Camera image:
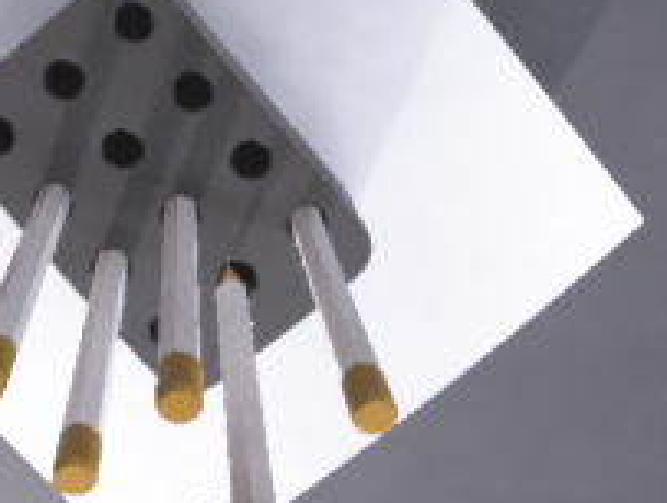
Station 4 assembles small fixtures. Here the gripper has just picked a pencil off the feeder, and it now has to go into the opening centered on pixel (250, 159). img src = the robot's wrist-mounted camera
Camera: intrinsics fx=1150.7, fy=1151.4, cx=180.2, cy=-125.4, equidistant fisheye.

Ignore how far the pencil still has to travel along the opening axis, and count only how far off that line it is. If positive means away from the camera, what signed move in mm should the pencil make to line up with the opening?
-26 mm

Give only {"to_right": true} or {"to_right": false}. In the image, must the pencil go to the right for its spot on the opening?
{"to_right": true}

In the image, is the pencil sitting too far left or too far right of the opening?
Left
